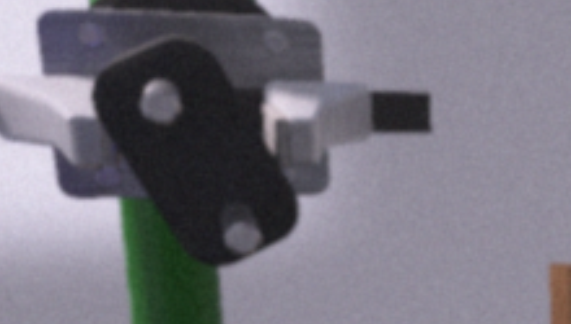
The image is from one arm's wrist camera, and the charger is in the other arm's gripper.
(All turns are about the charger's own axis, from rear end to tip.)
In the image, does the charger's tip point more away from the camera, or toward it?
Toward
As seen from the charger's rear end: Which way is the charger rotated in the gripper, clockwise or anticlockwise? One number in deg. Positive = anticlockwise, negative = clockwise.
-25.8
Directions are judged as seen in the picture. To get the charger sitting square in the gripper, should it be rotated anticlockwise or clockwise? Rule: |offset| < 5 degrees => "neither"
Clockwise
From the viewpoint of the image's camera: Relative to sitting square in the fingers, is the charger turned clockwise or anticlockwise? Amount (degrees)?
Anticlockwise, 25.8 degrees
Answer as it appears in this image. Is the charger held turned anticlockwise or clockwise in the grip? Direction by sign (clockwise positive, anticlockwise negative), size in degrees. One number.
-25.8
